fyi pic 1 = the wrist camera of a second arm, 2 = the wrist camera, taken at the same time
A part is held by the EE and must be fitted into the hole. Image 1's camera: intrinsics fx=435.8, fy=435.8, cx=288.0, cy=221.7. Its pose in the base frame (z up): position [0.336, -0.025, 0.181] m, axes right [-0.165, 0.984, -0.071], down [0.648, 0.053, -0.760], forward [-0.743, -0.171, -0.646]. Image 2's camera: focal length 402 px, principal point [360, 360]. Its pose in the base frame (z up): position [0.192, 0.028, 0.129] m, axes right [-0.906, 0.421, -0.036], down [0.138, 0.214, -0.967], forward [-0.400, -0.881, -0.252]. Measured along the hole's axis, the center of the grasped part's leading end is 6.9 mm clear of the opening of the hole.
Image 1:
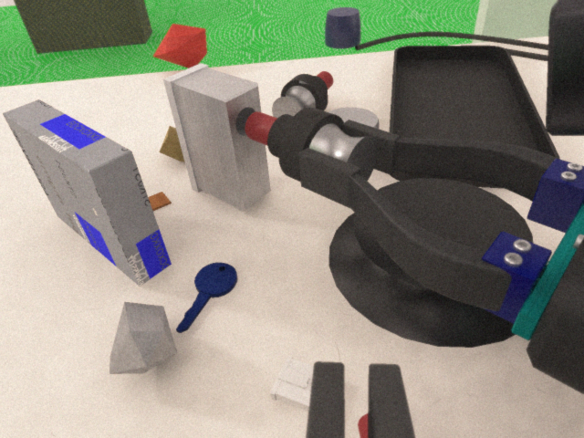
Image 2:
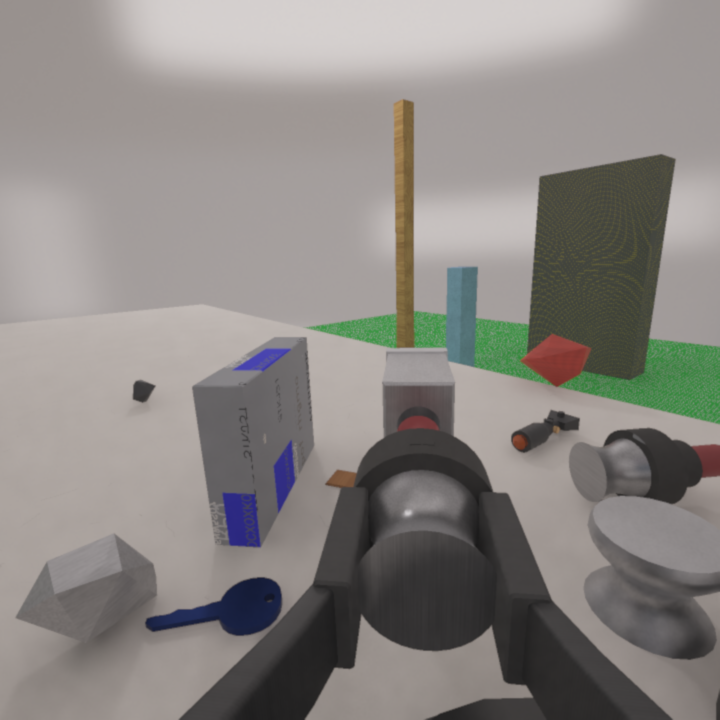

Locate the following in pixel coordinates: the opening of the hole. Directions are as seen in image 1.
[246, 121]

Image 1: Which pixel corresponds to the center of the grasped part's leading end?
[254, 125]

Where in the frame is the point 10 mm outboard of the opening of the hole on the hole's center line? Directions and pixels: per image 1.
[258, 126]

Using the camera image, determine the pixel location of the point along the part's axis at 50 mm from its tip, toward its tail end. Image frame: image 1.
[323, 151]

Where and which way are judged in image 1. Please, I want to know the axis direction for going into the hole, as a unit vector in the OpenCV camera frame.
[-0.75, -0.39, 0.54]

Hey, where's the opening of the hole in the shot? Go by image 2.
[418, 426]

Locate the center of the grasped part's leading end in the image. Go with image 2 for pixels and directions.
[418, 435]

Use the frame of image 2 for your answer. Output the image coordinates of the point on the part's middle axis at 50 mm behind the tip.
[422, 520]

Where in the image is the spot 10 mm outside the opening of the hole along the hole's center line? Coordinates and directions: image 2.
[419, 438]

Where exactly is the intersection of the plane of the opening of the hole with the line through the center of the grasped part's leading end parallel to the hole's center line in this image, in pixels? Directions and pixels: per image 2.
[418, 427]

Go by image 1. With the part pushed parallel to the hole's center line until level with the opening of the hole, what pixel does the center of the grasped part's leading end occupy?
[246, 122]
